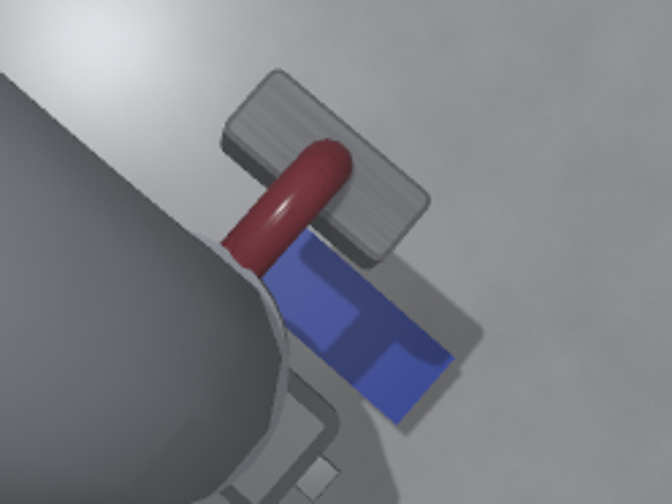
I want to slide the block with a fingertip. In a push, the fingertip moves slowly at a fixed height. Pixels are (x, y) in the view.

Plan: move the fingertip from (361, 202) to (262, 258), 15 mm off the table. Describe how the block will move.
It slides, and turns counterclockwise by about 30° (seen from above).

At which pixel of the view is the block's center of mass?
(342, 318)
